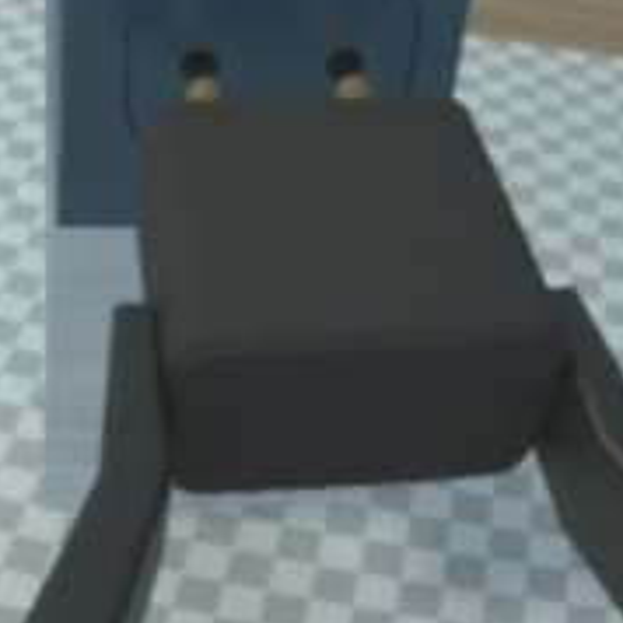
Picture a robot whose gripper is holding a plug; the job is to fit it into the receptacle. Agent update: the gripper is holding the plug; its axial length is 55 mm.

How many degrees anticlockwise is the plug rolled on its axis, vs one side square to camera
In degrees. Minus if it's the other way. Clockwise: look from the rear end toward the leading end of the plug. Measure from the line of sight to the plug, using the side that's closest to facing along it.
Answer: -18

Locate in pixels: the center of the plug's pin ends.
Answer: (278, 89)

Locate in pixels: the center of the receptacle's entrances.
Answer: (272, 66)

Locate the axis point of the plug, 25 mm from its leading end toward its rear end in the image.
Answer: (313, 216)

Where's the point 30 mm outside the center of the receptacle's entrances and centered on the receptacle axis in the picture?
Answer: (311, 216)

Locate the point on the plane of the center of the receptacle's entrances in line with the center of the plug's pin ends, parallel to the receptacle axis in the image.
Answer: (272, 66)

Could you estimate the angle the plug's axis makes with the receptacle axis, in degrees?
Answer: 0°
